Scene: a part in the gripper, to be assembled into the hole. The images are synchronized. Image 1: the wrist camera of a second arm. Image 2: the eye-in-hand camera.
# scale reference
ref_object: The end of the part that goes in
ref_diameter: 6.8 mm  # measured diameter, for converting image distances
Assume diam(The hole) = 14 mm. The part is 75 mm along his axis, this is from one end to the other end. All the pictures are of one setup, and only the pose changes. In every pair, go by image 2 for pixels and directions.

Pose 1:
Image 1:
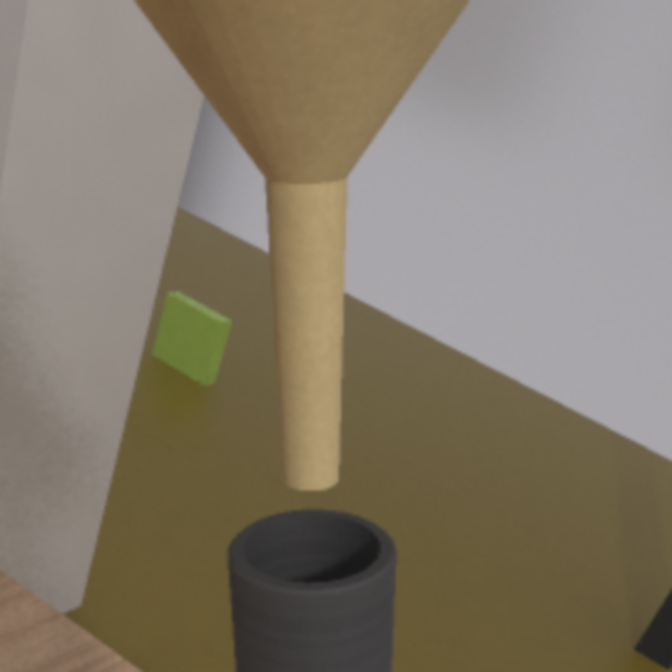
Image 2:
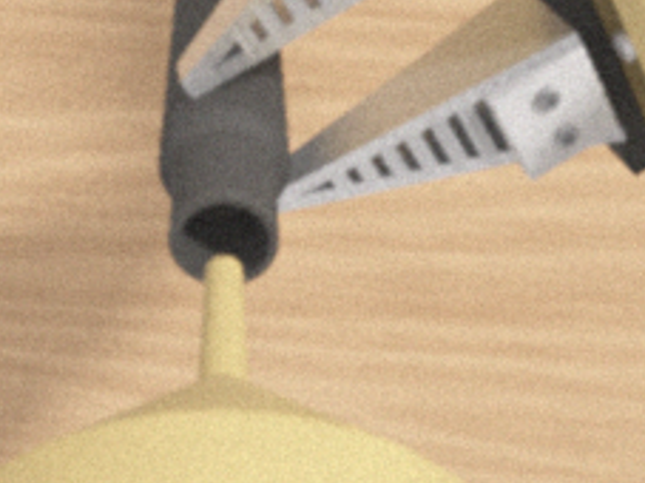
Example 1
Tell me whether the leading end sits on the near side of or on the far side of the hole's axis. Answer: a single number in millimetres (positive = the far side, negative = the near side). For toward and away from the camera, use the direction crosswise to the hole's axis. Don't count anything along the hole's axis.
0

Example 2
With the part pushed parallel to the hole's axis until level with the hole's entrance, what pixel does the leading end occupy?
[224, 242]

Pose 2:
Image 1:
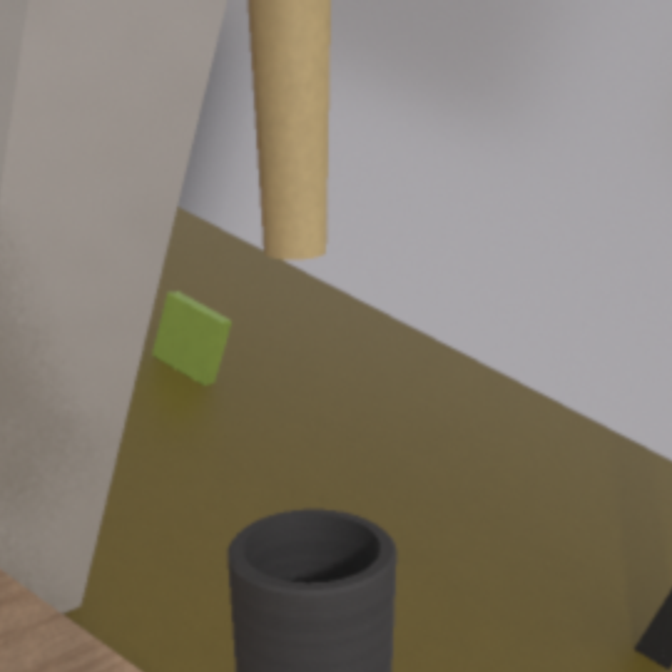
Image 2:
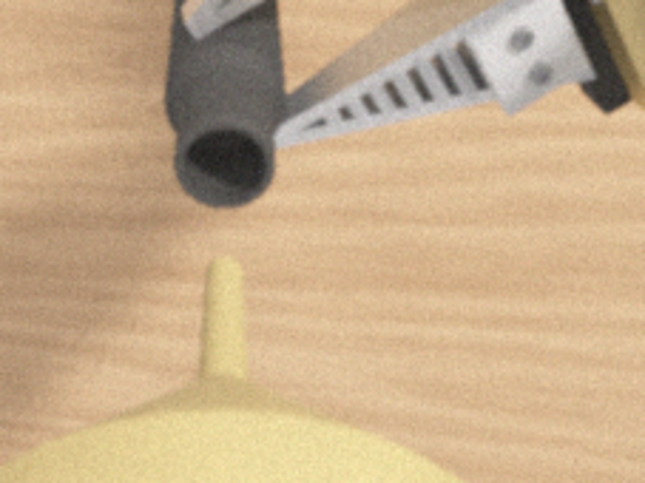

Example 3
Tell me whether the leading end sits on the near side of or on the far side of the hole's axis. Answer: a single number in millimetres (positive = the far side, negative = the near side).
+1

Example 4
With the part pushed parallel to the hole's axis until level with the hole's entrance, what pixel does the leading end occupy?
[224, 173]

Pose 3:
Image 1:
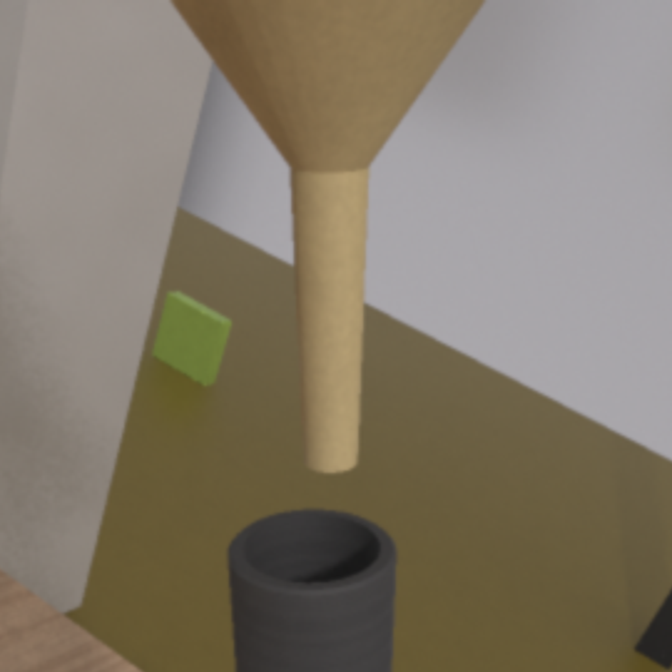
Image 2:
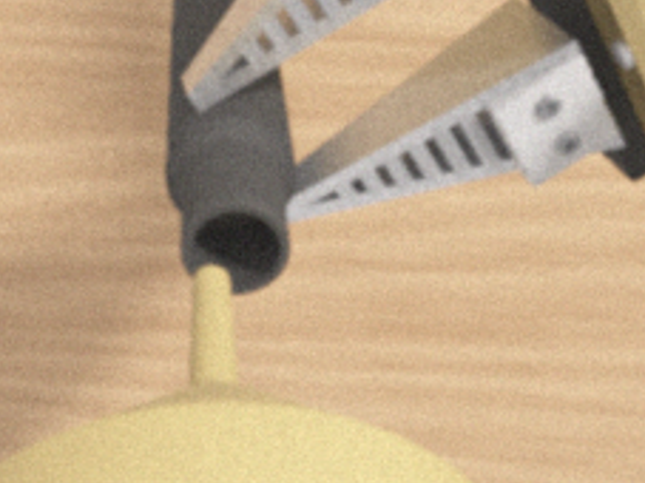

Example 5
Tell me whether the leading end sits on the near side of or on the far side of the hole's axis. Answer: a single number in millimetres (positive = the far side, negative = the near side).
0

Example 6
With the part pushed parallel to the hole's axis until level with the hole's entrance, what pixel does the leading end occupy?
[210, 252]
